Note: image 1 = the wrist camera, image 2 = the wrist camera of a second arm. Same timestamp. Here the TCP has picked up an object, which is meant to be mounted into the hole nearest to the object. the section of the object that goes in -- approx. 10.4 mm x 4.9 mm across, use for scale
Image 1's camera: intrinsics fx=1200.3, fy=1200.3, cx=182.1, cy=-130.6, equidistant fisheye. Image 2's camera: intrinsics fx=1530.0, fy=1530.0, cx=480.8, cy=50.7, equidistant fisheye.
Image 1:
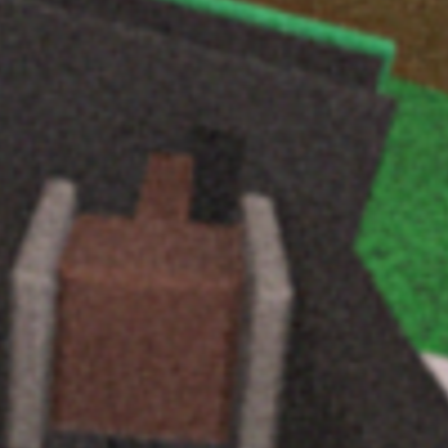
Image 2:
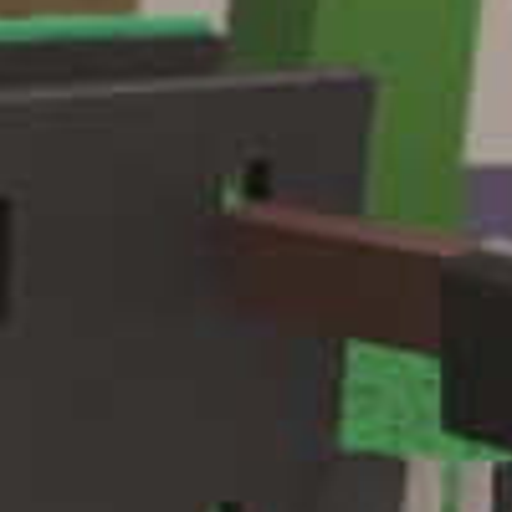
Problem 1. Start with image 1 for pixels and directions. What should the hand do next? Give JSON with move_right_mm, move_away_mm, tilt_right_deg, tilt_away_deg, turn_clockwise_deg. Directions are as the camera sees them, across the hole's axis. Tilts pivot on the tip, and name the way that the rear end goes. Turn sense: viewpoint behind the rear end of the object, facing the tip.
{"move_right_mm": 3.8, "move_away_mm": -2.7, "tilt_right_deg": -3, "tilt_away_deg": 5, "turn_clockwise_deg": 10}
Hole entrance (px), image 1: (207, 179)
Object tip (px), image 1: (169, 195)
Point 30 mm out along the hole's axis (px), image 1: (182, 275)
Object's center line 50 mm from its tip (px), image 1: (144, 354)
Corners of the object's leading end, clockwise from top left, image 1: (151, 151), (193, 155), (186, 238), (145, 235)
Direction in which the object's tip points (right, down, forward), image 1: [0.03, 0.01, 1.00]
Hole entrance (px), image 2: (248, 220)
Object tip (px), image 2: (231, 254)
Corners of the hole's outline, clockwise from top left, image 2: (231, 167), (274, 162), (264, 271), (221, 280)
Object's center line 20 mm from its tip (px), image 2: (394, 287)
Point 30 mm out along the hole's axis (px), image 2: (486, 296)
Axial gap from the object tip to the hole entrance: 2 mm
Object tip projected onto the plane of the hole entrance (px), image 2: (219, 250)
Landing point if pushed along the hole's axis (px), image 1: (171, 190)
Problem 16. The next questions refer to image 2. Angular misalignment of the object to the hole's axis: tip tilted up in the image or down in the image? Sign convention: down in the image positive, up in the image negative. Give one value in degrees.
6
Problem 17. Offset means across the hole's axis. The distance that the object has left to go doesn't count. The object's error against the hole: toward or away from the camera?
Toward
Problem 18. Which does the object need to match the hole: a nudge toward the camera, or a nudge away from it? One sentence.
It needs a nudge away from the camera.
